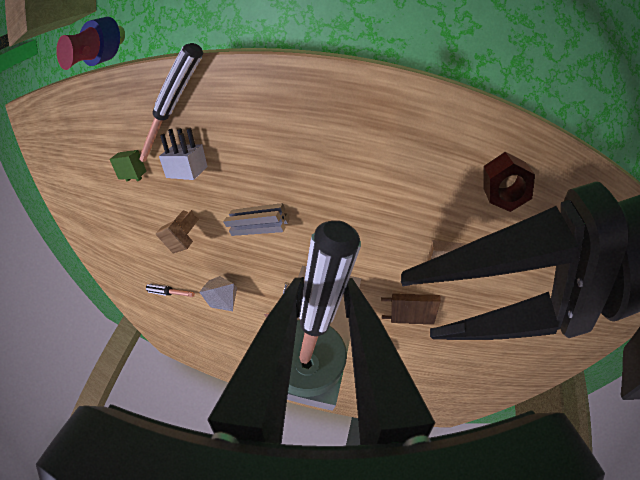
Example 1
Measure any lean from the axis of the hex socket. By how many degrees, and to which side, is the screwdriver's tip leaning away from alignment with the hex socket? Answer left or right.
4.5 degrees, left

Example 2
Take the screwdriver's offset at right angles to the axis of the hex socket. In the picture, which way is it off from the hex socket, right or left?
left

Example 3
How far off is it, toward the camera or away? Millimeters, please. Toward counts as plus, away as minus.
-2.0 mm
